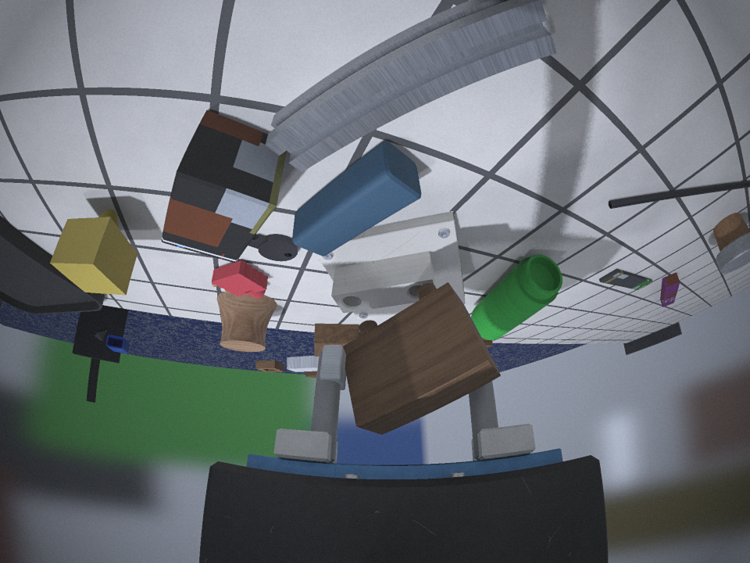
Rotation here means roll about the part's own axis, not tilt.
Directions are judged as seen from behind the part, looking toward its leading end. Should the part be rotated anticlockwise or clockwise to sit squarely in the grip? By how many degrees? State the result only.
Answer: clockwise, 29°
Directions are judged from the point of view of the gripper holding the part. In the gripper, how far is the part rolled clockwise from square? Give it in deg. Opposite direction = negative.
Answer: -29
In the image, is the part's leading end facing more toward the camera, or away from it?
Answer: away
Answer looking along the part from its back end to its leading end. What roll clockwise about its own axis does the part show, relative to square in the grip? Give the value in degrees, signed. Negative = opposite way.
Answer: -29
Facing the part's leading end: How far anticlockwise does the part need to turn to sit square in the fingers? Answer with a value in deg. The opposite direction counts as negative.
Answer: 29
